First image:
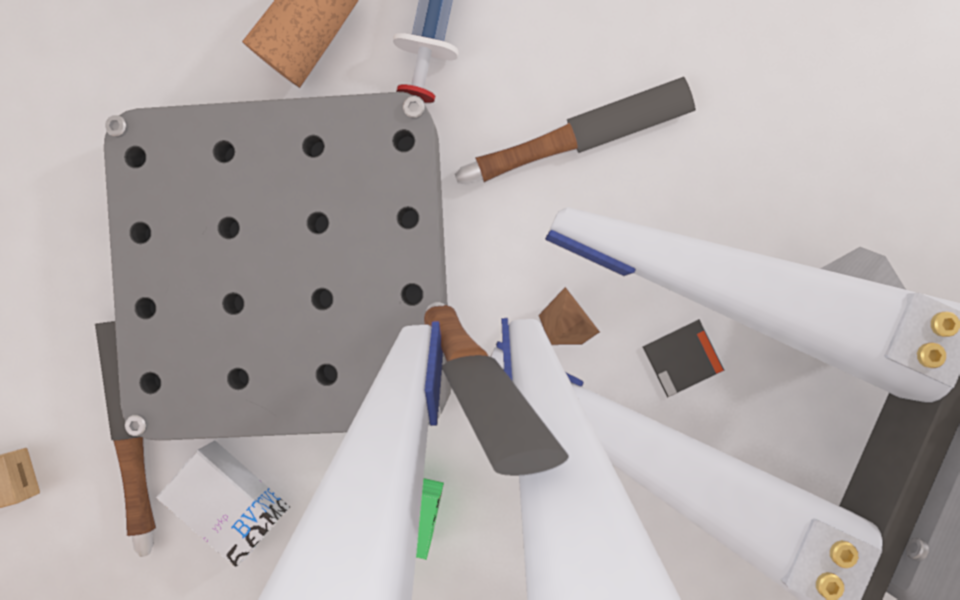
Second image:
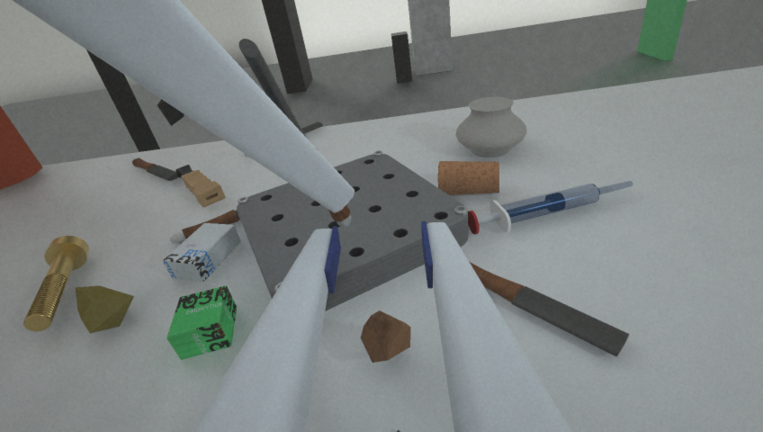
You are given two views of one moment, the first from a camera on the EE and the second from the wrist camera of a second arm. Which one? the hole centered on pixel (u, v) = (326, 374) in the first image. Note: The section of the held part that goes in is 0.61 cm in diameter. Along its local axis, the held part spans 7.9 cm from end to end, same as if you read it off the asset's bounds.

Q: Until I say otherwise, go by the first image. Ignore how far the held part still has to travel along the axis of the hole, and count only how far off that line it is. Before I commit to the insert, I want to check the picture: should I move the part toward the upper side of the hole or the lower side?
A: Move it toward the lower side in the picture.
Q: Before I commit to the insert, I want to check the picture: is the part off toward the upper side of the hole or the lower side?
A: It's off toward the upper side in the picture.
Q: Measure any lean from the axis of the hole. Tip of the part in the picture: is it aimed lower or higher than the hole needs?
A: higher
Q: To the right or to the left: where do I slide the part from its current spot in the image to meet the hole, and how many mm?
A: To the left, 35.7 mm
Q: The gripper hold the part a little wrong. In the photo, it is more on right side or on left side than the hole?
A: Right side
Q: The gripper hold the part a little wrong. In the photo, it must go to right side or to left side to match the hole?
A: Left side
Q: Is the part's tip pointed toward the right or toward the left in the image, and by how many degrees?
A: Toward the left, 16°
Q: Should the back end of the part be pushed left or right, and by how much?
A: Left, 16°
